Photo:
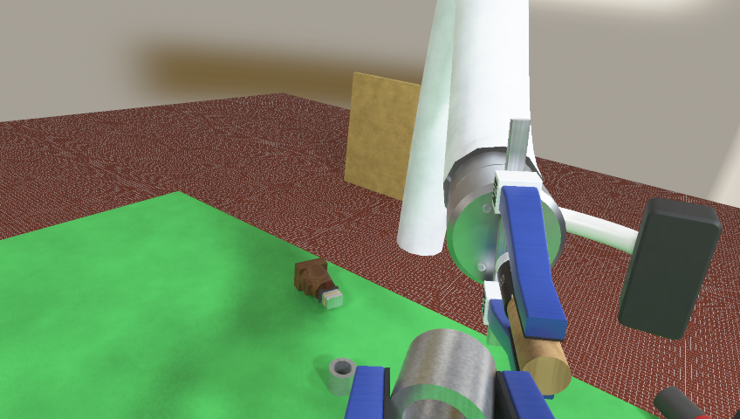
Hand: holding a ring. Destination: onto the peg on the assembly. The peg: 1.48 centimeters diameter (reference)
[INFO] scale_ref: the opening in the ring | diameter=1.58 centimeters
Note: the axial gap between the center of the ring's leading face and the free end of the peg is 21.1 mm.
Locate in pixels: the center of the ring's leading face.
(450, 366)

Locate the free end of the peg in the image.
(546, 376)

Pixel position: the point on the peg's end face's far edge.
(548, 395)

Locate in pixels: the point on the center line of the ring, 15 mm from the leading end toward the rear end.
(440, 408)

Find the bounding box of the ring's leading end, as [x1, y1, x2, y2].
[406, 327, 496, 402]

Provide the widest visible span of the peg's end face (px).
50 px

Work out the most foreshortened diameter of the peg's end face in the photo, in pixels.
39 px

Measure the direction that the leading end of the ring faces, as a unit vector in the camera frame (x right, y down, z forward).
[0.31, -0.35, 0.89]

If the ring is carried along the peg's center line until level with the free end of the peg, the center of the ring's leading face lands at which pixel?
(450, 320)

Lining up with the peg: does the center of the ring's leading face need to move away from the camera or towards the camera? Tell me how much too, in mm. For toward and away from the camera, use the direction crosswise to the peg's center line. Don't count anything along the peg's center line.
Away, 23.2 mm

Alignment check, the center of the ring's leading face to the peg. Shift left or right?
Right

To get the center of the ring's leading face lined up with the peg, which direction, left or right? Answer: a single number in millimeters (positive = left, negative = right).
-25.9

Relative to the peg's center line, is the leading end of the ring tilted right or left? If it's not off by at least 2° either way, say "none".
Right

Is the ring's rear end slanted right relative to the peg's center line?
No
